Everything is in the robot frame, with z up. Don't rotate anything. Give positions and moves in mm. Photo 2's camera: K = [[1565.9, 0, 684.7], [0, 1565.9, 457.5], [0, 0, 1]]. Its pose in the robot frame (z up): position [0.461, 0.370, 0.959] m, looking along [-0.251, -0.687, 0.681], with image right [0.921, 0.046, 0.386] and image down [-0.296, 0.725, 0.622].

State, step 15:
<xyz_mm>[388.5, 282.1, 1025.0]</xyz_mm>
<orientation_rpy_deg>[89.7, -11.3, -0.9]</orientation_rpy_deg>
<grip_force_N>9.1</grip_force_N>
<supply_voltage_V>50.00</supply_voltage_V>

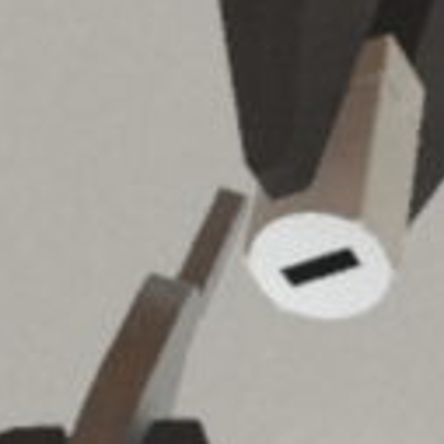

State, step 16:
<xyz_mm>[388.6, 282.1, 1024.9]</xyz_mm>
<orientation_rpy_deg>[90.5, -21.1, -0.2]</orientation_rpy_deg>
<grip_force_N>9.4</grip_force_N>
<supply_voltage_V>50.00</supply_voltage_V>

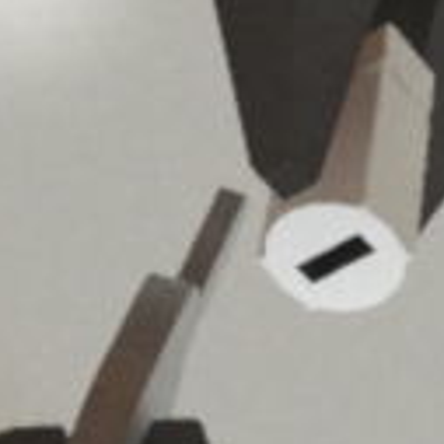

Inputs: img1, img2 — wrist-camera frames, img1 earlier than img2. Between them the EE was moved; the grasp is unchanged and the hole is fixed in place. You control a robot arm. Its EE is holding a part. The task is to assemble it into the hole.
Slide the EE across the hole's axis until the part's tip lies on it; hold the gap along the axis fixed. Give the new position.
[392.1, 282.0, 1036.5]

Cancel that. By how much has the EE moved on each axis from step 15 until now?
[0.1, 0.0, -0.1]
